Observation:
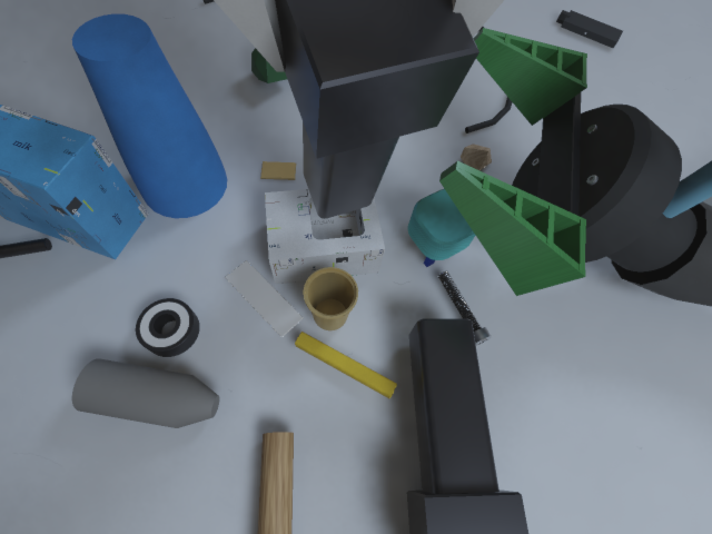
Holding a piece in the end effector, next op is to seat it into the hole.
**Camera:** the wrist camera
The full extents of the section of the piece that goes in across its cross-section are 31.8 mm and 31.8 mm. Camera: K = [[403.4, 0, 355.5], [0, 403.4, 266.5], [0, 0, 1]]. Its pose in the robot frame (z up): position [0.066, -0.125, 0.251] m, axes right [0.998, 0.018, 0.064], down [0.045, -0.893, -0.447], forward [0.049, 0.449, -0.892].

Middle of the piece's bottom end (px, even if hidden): x=337, y=187
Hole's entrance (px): x=336, y=215
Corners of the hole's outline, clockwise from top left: x=307, y=196, x=357, y=192, x=365, y=235, x=313, y=240
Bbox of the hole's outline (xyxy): [307, 192, 365, 240]
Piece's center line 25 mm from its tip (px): x=341, y=166
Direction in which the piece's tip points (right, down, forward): [-0.12, 0.22, 0.97]
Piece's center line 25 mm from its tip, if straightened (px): x=338, y=156
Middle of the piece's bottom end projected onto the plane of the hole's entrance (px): x=336, y=220
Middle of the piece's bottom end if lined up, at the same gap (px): x=337, y=182

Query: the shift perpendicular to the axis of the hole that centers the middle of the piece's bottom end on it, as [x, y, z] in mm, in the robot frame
[-0.2, 3.7, 0.0]

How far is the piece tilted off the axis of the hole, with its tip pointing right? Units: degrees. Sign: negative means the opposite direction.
-4

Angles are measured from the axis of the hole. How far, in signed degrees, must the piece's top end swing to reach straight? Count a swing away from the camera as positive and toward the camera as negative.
+14°

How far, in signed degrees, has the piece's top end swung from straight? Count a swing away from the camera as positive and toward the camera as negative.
-14°

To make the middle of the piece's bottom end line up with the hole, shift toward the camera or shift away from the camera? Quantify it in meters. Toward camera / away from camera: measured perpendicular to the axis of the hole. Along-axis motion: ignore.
0.0037 m away

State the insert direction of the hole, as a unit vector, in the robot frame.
[0.00, 0.00, -1.00]

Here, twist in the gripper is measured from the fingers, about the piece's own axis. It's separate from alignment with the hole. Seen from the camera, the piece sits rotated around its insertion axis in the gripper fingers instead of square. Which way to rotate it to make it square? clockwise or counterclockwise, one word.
clockwise

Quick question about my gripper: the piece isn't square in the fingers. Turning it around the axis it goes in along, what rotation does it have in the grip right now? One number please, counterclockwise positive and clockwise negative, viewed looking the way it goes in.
20°

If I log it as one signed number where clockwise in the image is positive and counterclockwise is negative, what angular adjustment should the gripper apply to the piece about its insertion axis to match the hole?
12°

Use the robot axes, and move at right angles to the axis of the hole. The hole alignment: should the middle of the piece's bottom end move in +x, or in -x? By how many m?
0.0002 m -x
